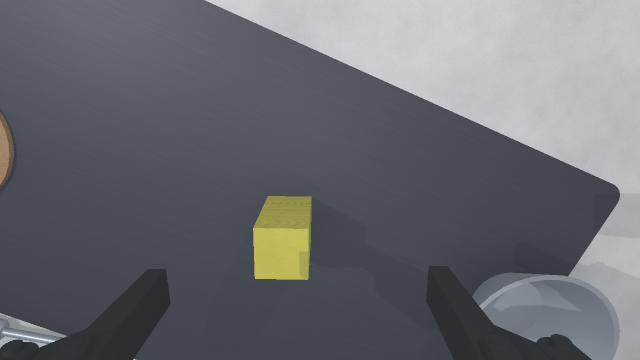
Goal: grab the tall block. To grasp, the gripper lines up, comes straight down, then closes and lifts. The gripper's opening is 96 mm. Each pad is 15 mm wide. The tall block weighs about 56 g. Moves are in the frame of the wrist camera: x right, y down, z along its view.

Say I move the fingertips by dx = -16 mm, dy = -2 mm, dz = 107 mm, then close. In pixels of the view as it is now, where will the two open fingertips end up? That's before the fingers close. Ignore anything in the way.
(211, 237) and (356, 236)

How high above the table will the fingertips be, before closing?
32 mm

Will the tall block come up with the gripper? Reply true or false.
true
